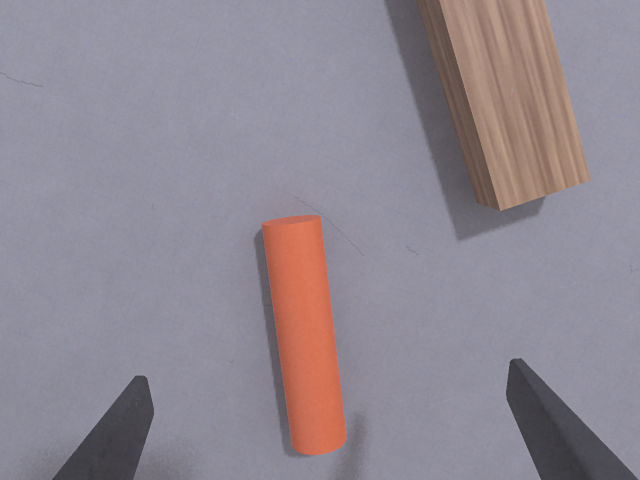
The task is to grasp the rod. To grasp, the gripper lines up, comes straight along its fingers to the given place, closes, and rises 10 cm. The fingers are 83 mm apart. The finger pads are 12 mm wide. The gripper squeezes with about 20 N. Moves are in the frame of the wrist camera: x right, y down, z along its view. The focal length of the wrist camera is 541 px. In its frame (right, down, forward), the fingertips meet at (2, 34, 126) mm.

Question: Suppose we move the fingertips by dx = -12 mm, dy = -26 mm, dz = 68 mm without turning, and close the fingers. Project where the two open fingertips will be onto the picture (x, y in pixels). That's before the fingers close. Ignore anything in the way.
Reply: (177, 267) and (408, 257)

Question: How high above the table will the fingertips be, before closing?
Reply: 23 mm

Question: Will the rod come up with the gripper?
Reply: No.

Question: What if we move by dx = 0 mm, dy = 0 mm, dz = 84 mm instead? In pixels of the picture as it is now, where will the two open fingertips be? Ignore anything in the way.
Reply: (218, 332) and (432, 322)

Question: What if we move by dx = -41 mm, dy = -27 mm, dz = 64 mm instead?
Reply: (90, 265) and (326, 254)

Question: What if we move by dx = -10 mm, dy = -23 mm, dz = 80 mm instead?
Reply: (191, 272) and (408, 262)

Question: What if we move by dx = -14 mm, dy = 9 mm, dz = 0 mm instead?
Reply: (91, 430) and (448, 414)

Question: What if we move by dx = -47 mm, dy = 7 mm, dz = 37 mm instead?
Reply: (34, 380) and (309, 368)
